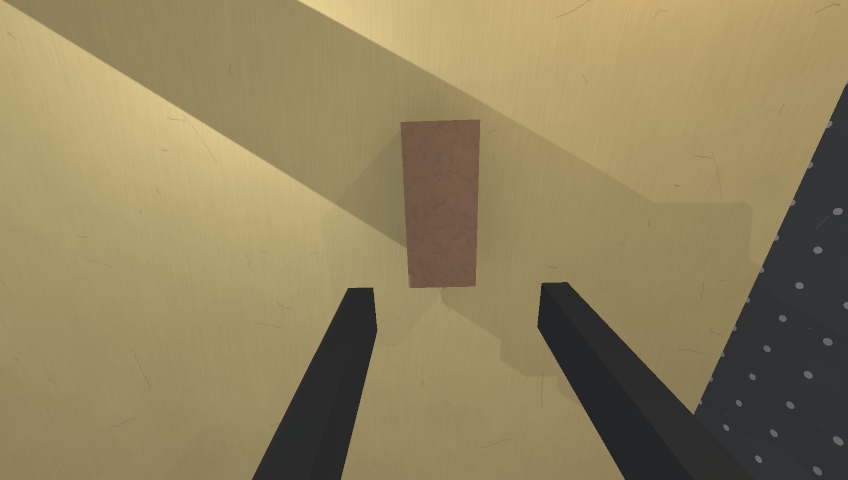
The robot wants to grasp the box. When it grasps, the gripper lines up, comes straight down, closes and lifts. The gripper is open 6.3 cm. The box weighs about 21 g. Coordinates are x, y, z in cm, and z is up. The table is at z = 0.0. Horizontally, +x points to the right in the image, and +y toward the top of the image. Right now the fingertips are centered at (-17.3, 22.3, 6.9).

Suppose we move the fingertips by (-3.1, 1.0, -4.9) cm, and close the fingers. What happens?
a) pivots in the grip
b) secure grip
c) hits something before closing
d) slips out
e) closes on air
c

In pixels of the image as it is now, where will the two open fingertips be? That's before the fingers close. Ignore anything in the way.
(330, 243) and (449, 239)

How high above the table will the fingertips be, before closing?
2.0 cm
